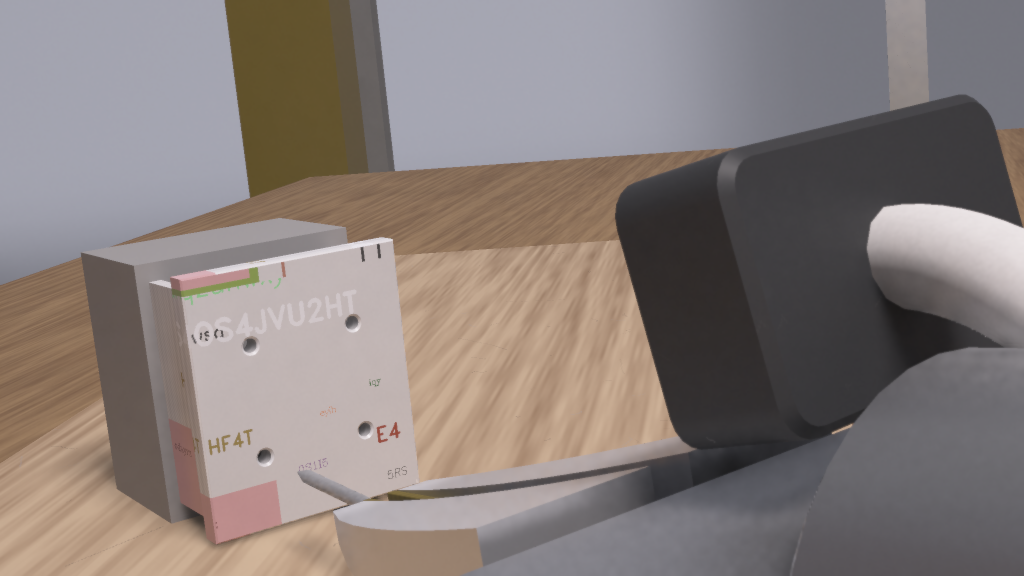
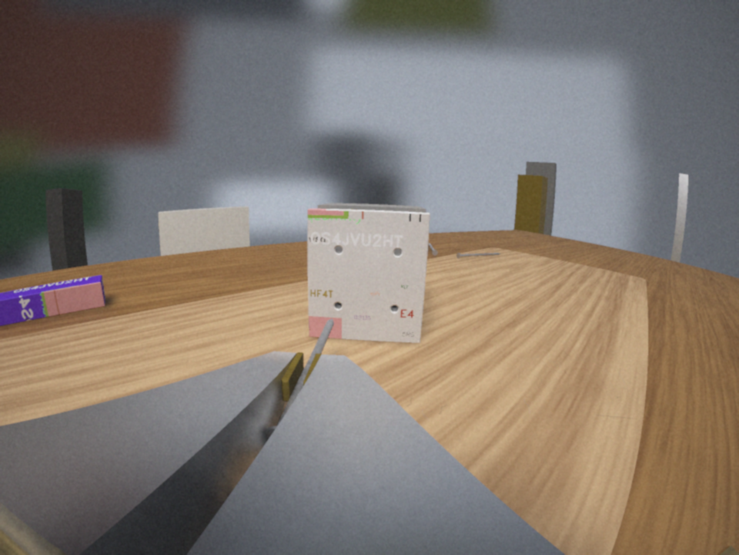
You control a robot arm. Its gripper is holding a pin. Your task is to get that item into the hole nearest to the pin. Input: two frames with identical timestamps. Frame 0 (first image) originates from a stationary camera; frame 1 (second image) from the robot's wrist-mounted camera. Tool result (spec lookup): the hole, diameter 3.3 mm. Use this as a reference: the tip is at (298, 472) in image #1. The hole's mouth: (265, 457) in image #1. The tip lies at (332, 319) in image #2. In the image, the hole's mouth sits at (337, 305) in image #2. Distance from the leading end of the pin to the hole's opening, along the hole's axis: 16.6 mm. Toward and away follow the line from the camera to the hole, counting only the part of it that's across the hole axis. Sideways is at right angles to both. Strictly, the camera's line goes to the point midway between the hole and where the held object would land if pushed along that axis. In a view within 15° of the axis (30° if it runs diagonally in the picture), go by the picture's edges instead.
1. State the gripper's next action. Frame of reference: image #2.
It's lined up and straight, so guide it straight in.

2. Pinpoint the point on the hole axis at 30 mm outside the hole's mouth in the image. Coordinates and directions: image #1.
(326, 485)

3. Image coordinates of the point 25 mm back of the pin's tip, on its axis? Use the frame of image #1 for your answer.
(352, 498)

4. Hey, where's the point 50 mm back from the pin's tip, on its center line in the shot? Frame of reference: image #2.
(302, 384)

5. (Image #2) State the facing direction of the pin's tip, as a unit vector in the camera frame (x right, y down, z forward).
[0.06, -0.25, 0.97]

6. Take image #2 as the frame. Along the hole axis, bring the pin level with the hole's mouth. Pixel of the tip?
(338, 305)

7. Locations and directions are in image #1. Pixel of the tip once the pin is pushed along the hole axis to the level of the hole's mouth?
(265, 457)
